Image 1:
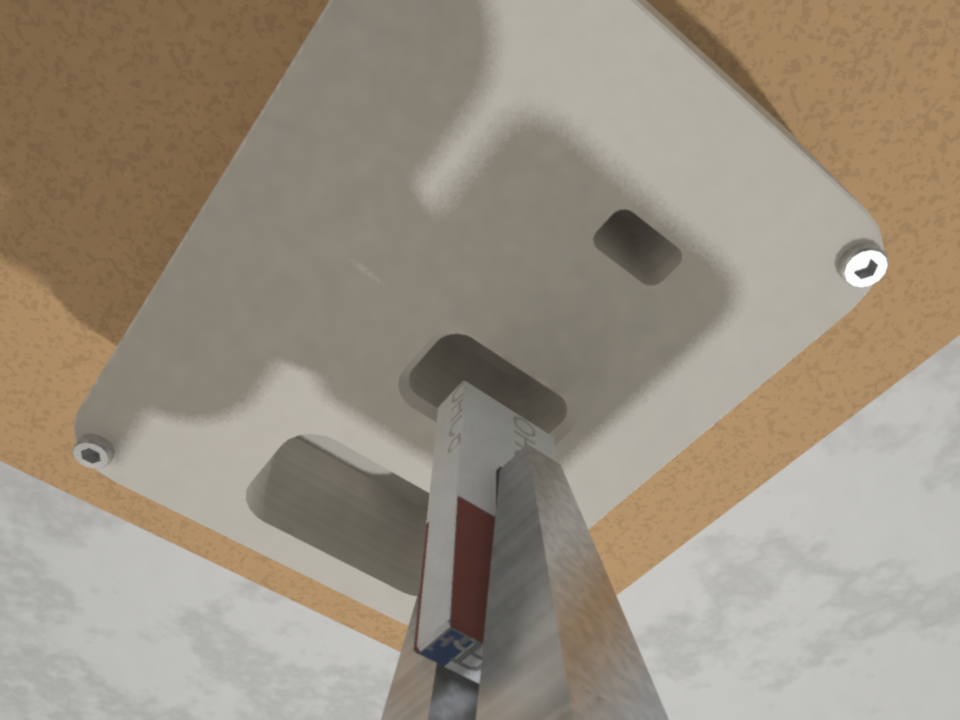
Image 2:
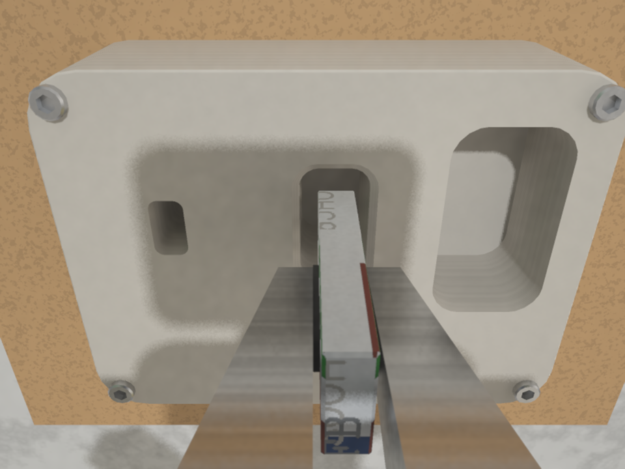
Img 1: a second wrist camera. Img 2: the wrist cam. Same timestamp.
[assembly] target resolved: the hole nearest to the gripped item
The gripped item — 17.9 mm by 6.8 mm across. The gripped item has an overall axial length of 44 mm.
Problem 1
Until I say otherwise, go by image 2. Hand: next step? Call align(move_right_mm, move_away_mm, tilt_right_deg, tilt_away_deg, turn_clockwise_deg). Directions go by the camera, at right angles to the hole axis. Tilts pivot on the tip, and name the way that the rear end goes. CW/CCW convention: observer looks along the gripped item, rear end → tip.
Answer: align(-0.2, 1.6, 0, 0, 0)
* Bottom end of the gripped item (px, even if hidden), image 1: (496, 421)
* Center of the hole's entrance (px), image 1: (488, 401)
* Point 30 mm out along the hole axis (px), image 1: (487, 541)
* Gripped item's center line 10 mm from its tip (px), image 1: (496, 463)
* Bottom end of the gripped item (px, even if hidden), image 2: (335, 231)
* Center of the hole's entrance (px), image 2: (334, 228)
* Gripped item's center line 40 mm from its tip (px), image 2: (346, 382)
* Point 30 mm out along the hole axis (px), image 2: (341, 323)
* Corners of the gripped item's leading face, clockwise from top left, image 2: (320, 191), (351, 191), (348, 267), (319, 267)
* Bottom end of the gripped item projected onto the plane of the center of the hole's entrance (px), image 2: (334, 221)
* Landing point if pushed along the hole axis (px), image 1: (496, 406)
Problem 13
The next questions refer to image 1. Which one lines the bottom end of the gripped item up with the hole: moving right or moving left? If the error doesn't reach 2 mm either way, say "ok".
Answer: ok
